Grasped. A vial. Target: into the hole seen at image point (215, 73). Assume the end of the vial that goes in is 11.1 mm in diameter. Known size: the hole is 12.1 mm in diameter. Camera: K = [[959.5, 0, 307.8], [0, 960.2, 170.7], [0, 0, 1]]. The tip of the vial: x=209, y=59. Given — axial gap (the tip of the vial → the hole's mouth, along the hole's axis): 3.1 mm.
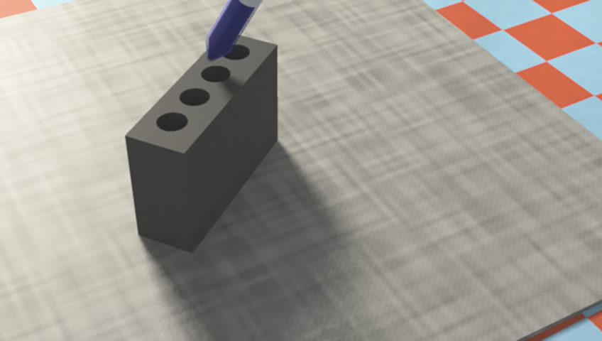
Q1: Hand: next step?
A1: Swing the vial's tail end 24 degrees left and 17 degrees to the far side, pivoting on its lower end. Shift the vial 2 mm right and 6 mm to the near side. Then push it straight in.

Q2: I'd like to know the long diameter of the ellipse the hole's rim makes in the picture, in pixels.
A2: 30 px

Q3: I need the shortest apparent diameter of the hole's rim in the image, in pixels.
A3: 17 px

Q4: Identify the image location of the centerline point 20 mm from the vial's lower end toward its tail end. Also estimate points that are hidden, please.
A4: x=228, y=28

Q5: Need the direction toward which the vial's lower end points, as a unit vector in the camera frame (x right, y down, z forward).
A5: [-0.44, 0.52, 0.73]

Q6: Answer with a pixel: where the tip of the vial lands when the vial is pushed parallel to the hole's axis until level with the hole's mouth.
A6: x=210, y=65

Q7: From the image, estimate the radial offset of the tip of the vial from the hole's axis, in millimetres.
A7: 7 mm
